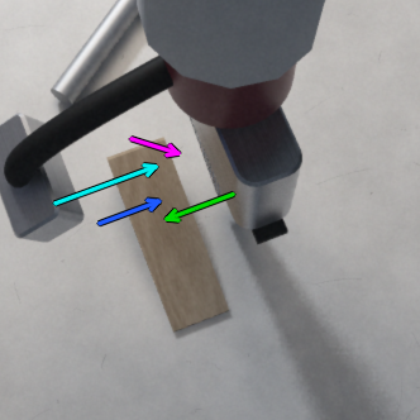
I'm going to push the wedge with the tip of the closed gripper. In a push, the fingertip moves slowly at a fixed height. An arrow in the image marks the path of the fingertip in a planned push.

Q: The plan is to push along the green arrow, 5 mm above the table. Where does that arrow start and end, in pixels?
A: From [233, 194] to [167, 218]

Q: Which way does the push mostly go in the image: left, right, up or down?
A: left

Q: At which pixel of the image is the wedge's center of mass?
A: [160, 216]

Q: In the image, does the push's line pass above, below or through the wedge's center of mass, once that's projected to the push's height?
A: Through it

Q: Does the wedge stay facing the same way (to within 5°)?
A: Yes
